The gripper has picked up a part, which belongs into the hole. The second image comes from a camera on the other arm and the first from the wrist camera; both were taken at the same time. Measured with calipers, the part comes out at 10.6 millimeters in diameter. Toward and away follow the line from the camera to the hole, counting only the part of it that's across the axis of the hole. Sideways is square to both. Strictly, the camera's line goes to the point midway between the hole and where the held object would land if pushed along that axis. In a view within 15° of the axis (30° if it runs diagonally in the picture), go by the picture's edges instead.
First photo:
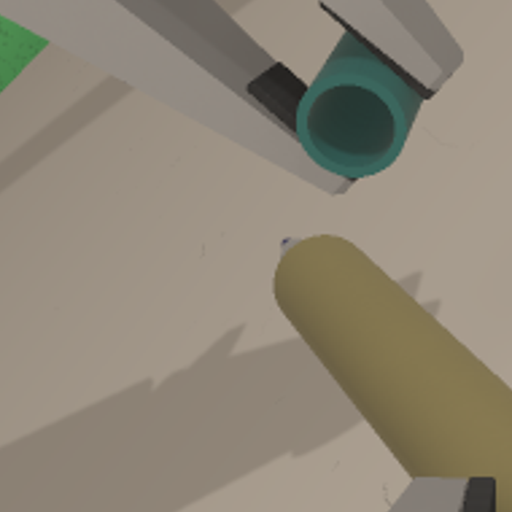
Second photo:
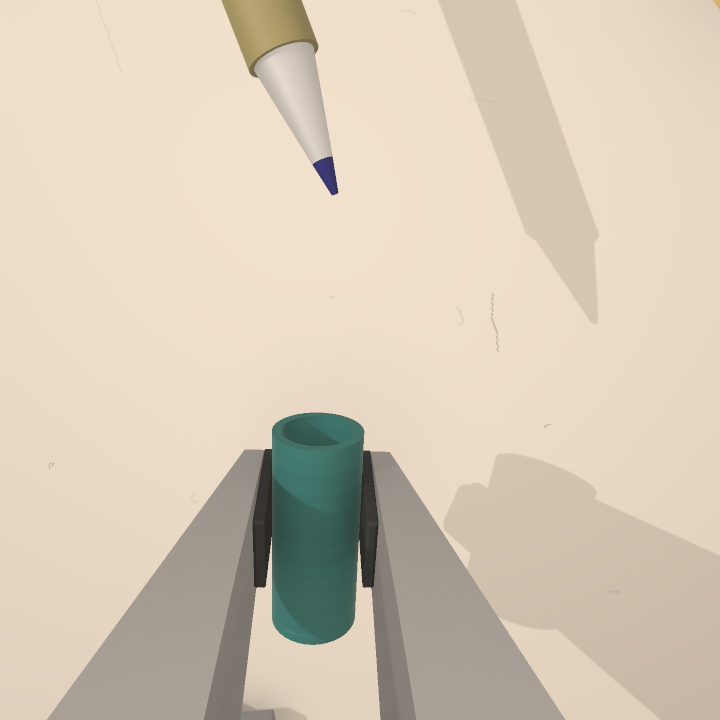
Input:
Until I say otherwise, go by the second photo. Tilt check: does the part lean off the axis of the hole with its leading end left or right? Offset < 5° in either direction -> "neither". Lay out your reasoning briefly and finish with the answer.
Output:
Leading end at (335, 194)
20 mm back along its center line: (284, 60)
If it were straight, that would be at (339, 43)
The difference has a component of 55.9 px left
At about 7.15 px/mm, that's 55.9 / 7.15 = 7.8 mm
Its rear end leans asin(7.8 / 20) = 23° that way, so its leading end points right
Final answer: right
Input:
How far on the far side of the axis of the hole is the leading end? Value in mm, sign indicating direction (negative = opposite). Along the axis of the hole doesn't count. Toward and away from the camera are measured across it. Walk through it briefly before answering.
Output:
The second photo: leading end at (335, 194), hole at (318, 430)
The first photo: leading end at (286, 242), hole at (351, 126)
Let g be the gap along the axis, d the offset away from the second photo's camera, and s the offset to the right in the second photo
s ≈ 1.6 mm
In the second photo it looks 34.6 mm out along the axis: 0.91 g + 0.41 d = 34.6
In the first photo it looks -0.3 mm across the axis (right is positive): 0.98 d - 0.22 s = -0.3
Solving: g = 38.0 mm, d = 0.1 mm
Final answer: 0.1
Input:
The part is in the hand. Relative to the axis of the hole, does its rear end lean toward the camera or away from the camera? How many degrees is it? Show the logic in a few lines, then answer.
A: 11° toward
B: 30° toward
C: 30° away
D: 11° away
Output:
If it were straight, the part would be seen about 88° from end-on
It's seen about 99° from end-on
Its rear end leans 99 - 88 = 11° away from the camera, so its leading end points toward the camera
Final answer: D
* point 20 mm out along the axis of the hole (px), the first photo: (323, 178)
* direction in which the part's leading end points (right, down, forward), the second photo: [0.36, 0.93, 0.12]
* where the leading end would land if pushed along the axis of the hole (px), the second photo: (327, 430)
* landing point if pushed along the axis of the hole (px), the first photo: (344, 134)
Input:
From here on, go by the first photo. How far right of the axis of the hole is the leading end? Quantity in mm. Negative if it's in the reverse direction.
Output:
-0.3
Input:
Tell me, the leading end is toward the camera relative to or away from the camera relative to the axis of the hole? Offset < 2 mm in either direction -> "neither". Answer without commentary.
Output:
neither
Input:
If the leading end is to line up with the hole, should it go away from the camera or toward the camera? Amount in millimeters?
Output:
1.6 mm toward
